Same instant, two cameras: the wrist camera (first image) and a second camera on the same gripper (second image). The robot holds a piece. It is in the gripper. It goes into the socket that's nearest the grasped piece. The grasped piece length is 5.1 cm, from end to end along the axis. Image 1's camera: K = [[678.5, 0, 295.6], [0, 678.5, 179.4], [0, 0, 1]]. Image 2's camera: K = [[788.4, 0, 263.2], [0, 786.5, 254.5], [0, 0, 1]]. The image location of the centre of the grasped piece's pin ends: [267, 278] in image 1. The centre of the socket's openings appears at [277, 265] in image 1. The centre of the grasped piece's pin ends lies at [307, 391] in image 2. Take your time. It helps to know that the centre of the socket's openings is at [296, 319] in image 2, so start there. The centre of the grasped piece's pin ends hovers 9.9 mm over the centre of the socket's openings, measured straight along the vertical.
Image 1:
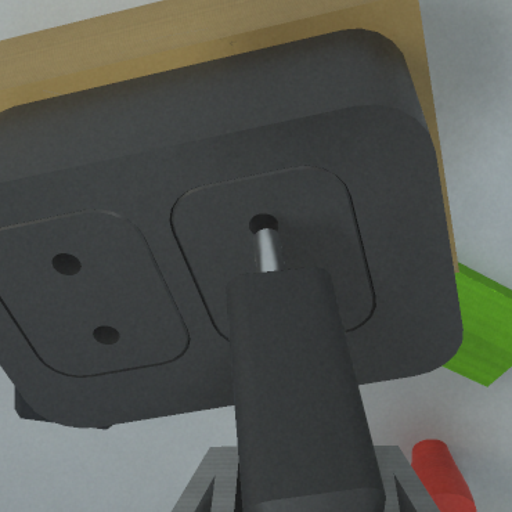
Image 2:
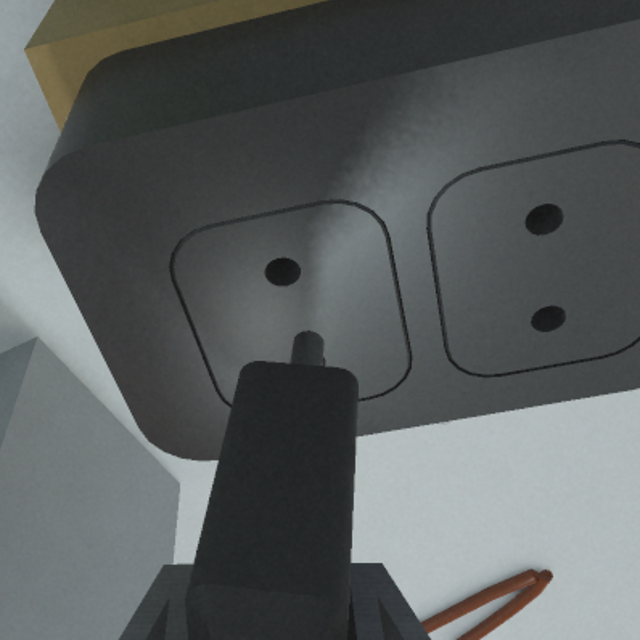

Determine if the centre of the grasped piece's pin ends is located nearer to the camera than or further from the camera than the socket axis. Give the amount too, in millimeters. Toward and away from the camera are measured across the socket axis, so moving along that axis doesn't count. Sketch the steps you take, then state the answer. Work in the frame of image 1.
Image 1: tip at [267, 278], socket at [277, 265]
Image 2: tip at [307, 391], socket at [296, 319]
Let g be the gap along the axis, d the offset away from image 1's camera, and s the offset to the right in image 1
s ≈ -1.6 mm
In image 1 it looks 2.2 mm out along the axis: 0.65 g + 0.76 d + 0.01 s = 2.2
In image 2 it looks 10.7 mm out along the axis: 0.65 g - 0.75 d - 0.1 s = 10.7
Solving: g = 9.9 mm, d = -5.5 mm
So: 5.5 mm nearer

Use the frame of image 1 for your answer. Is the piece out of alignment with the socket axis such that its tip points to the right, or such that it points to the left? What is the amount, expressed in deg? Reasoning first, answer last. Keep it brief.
Tip at [267, 278]
30 mm back along its center line: [291, 440]
If it were straight, that would be at [259, 431]
The difference has a component of 32.7 px to the right
At about 7.55 px/mm, that's 32.7 / 7.55 = 4.3 mm
Its tail end leans asin(4.3 / 30) = 8° that way, so its tip points to the left
So: 8° left

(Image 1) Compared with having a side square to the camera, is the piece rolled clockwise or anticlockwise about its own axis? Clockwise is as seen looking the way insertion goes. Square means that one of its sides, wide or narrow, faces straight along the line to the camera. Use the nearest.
clockwise

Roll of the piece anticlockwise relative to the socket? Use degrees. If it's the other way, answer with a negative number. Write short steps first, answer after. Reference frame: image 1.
Across its tip, its midline runs from [255, 279] to [280, 277]
Matched to the socket, that would run from [255, 281] to [279, 275]
So it's rolled about 13° clockwise
So: -13

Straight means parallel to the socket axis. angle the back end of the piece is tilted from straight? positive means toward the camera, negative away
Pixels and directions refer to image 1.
-4°

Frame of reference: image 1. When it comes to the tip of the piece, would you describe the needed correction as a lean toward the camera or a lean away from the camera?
Away
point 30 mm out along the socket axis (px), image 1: [272, 398]
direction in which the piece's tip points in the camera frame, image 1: [-0.14, -0.61, 0.78]
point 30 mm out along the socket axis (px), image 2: [307, 478]
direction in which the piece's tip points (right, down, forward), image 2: [0.13, -0.52, 0.84]
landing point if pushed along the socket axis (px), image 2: [303, 346]
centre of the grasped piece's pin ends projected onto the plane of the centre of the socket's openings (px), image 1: [269, 241]

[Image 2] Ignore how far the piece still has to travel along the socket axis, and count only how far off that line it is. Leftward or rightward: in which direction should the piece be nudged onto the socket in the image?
Leftward
